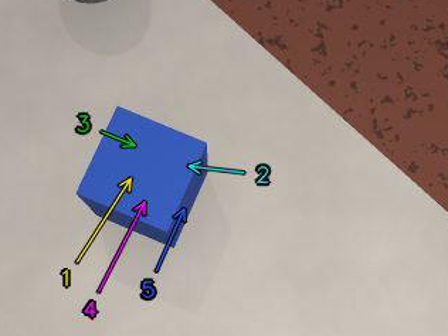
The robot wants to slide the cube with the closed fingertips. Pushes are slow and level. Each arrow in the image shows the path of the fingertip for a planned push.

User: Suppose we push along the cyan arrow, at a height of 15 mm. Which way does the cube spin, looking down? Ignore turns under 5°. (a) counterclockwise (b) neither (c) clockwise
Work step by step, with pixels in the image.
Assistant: The push goes from (243, 172) to (188, 166).
In the image, it goes mostly left.
The center of mass is at (147, 182). Projected to the push's height, it's at (150, 188).
The push's line passes above the center of mass.
Pushing left, above the center of mass, turns it counterclockwise.
Answer: a
